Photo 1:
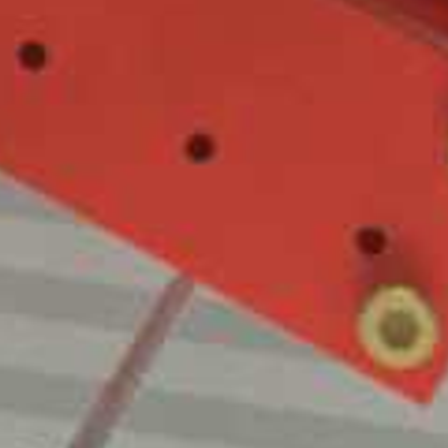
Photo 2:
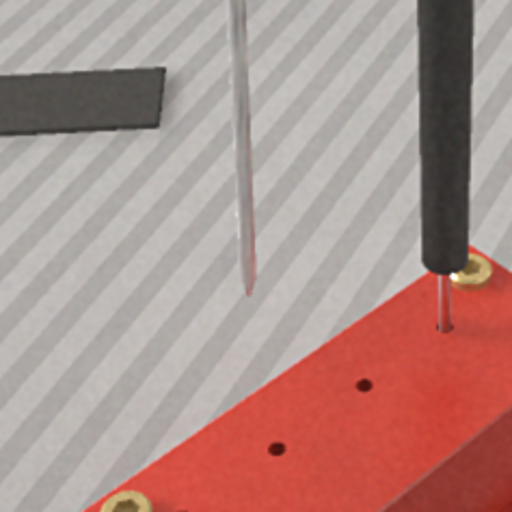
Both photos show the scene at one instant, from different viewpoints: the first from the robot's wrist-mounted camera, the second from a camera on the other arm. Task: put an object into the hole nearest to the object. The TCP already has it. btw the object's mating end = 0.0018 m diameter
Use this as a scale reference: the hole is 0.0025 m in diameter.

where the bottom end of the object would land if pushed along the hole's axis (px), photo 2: (274, 448)
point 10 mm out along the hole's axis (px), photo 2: (269, 400)
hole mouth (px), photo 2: (277, 449)
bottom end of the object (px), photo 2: (249, 296)
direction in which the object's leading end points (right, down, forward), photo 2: [-0.05, 0.77, 0.64]
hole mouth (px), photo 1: (200, 147)
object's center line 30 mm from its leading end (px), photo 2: (238, 56)
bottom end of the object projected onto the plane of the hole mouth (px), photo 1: (200, 152)
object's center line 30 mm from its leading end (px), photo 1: (94, 435)
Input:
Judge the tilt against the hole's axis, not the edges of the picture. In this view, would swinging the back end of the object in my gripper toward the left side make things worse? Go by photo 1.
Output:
Yes
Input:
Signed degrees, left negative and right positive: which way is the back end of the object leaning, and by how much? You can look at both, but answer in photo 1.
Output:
-10°
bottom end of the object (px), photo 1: (191, 272)
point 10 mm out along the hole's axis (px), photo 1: (197, 185)
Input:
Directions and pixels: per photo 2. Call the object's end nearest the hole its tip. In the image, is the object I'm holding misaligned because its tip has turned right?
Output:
No
